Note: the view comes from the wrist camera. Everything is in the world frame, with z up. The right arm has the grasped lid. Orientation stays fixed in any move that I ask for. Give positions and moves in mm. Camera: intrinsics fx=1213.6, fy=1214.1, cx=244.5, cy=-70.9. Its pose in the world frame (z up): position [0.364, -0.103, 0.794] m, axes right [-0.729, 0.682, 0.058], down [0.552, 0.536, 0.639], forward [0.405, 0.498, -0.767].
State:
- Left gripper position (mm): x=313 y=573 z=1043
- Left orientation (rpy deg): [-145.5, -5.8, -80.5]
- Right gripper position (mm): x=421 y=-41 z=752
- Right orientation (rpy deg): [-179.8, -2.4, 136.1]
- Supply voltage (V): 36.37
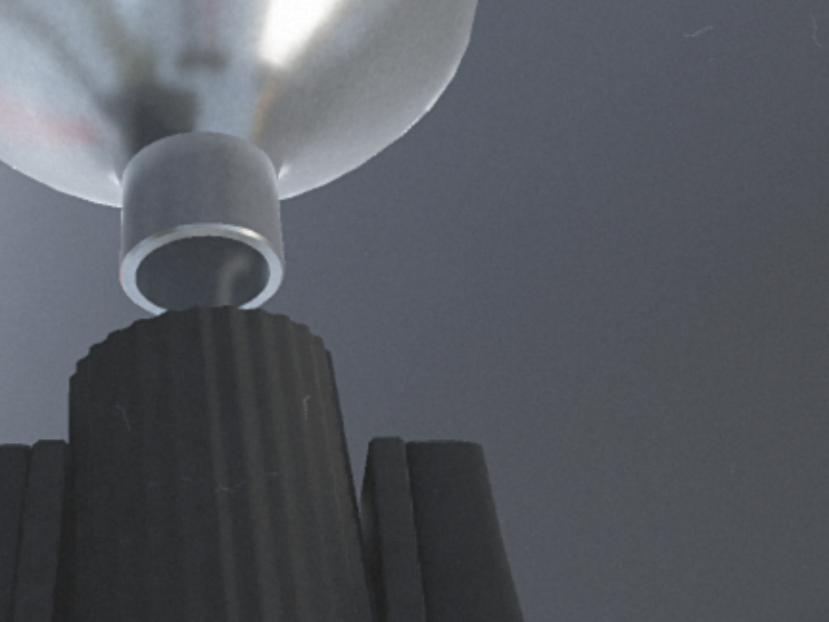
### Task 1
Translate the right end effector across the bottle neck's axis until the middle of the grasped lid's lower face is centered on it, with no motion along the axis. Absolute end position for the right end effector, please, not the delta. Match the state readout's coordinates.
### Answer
x=420 y=-41 z=752
